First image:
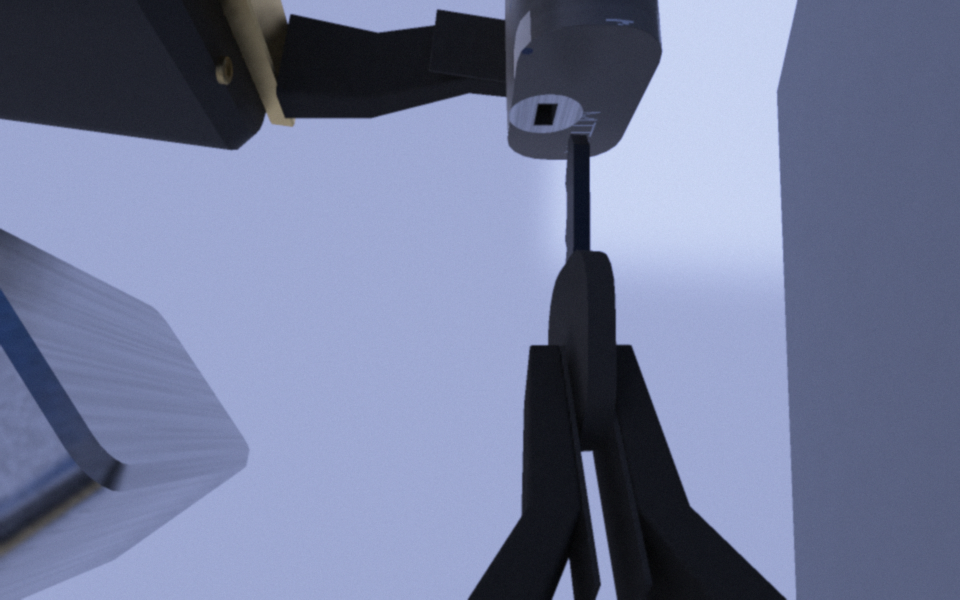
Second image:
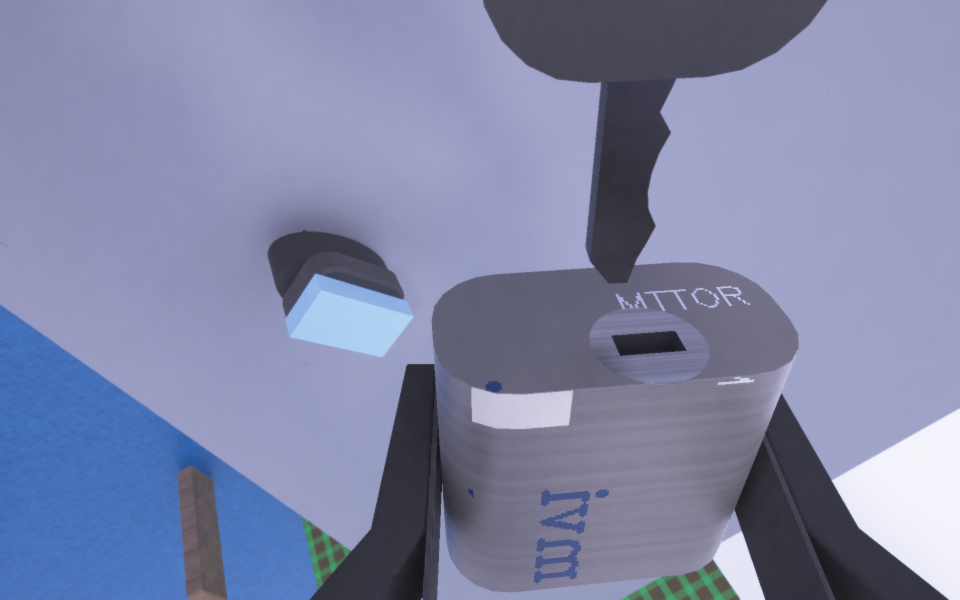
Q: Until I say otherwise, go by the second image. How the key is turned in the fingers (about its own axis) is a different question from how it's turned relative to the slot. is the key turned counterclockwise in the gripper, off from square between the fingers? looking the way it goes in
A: no
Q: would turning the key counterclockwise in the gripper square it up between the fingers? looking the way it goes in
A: yes
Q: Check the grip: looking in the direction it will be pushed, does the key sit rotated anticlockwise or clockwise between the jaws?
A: It sits rotated clockwise between the jaws.
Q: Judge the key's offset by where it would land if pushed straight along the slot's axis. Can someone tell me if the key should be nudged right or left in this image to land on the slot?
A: It should be nudged right.
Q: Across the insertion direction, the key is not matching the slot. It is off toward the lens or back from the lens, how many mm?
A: Back from the lens, 3.0 mm.
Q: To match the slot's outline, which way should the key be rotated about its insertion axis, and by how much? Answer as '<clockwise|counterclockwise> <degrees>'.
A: counterclockwise 3
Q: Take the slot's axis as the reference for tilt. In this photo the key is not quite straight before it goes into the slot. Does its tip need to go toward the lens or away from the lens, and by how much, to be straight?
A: Toward the lens, 3°
